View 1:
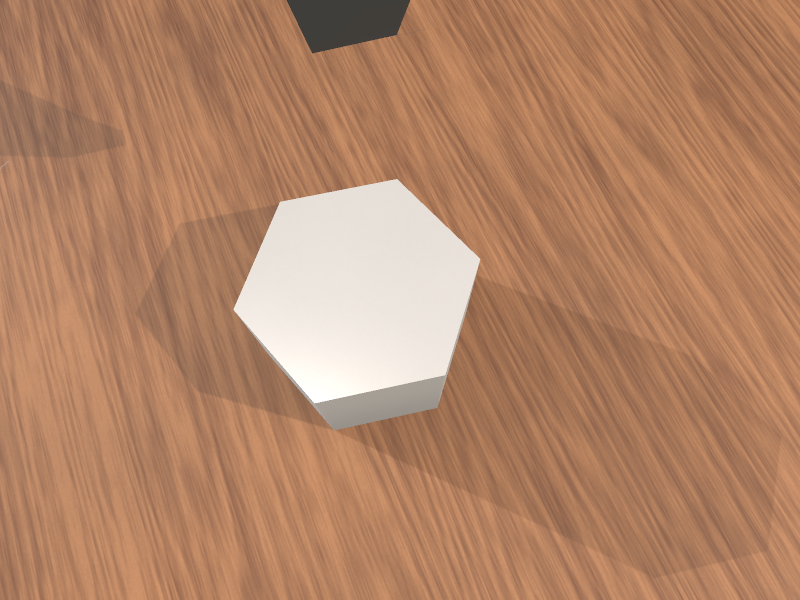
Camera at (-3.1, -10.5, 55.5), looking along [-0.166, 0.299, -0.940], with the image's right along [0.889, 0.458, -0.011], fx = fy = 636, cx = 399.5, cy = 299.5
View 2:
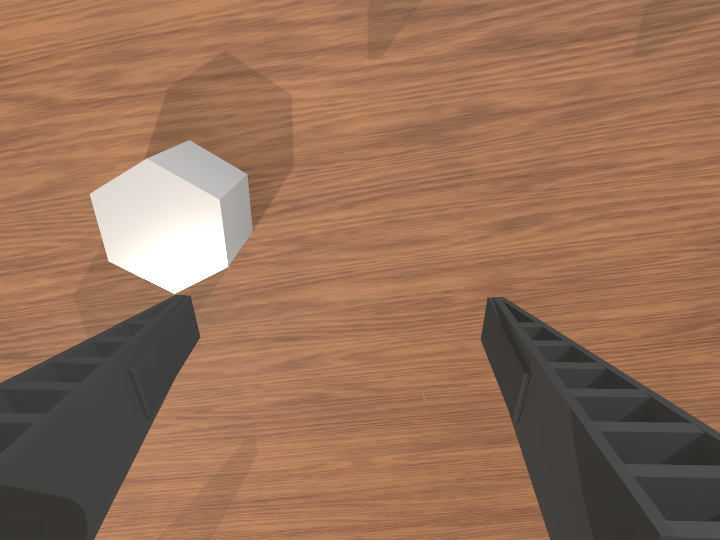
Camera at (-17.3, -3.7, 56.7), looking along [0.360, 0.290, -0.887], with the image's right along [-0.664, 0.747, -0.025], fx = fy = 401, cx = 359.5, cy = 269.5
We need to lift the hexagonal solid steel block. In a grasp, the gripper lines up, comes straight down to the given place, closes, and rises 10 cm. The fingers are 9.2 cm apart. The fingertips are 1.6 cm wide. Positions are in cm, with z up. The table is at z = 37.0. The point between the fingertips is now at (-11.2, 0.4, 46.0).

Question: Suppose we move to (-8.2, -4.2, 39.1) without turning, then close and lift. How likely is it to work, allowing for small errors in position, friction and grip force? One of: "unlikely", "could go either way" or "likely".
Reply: unlikely

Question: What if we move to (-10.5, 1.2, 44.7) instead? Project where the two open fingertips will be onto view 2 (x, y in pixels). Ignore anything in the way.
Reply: (218, 318) and (473, 320)

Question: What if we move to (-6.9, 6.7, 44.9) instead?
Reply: (279, 446) and (494, 450)
